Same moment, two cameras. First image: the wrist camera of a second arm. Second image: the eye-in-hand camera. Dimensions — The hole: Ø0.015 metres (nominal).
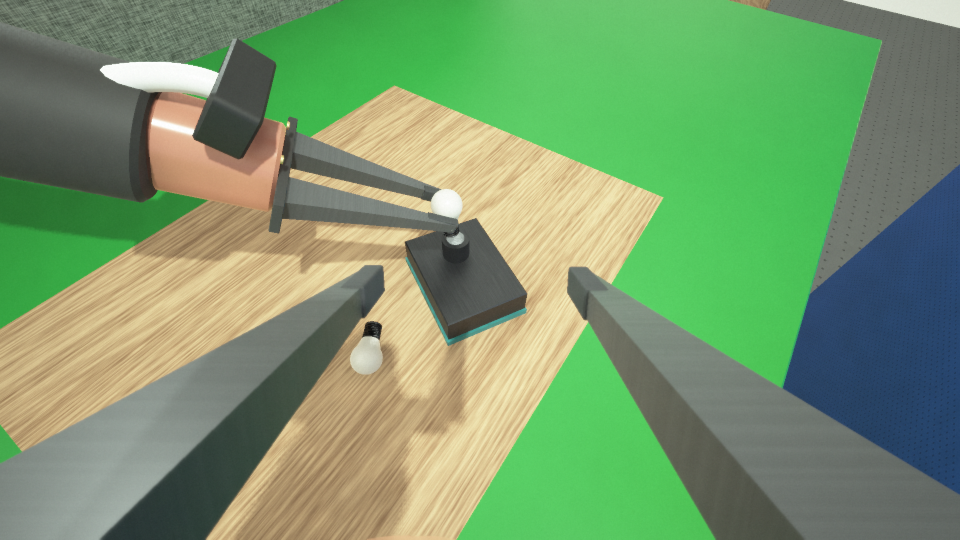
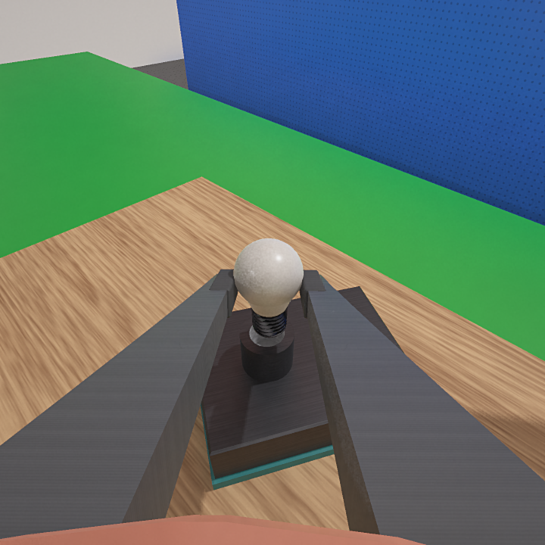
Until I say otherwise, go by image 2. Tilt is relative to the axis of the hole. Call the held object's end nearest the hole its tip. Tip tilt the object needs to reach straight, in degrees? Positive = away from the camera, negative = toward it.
-5°
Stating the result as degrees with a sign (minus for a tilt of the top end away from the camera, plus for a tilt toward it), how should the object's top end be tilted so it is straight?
-5°
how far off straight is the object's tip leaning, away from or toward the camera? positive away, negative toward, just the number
+5°
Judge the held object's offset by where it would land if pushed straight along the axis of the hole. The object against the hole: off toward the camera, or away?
toward the camera
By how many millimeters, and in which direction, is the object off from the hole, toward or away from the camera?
4 mm toward the camera
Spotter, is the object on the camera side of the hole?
Yes
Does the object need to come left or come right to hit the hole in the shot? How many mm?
Left, 1 mm
